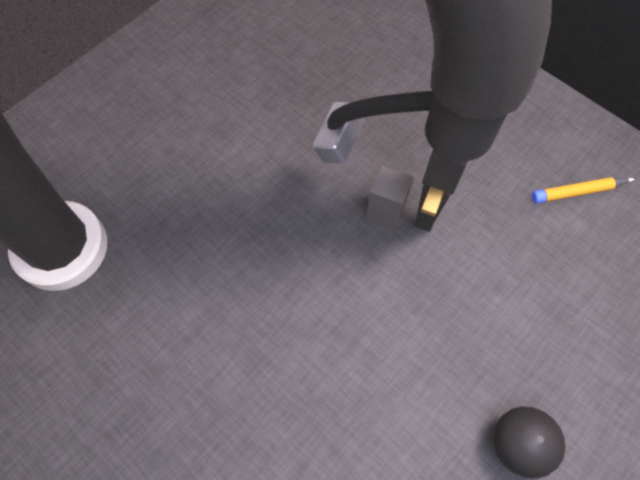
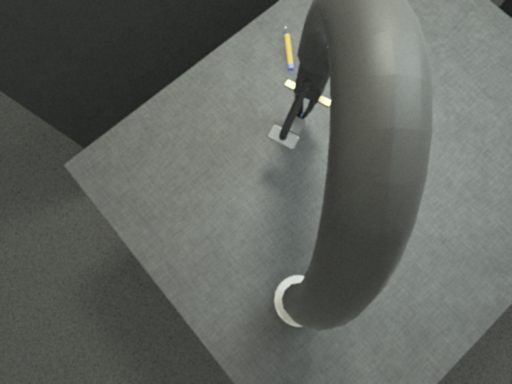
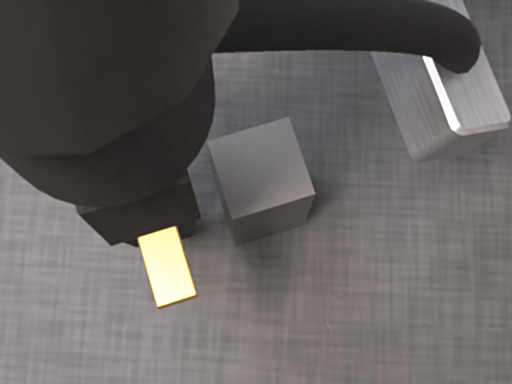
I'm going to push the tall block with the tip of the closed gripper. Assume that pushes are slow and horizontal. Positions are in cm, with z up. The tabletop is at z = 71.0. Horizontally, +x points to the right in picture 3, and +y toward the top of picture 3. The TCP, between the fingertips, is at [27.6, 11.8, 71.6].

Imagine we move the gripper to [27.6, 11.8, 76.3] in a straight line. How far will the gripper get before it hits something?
All the way
